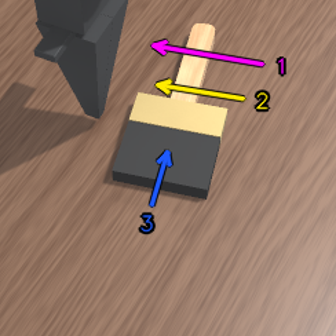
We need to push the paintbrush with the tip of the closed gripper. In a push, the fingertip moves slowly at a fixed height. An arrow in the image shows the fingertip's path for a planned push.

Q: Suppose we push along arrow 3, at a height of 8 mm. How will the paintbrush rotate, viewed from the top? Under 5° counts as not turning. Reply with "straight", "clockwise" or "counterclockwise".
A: straight
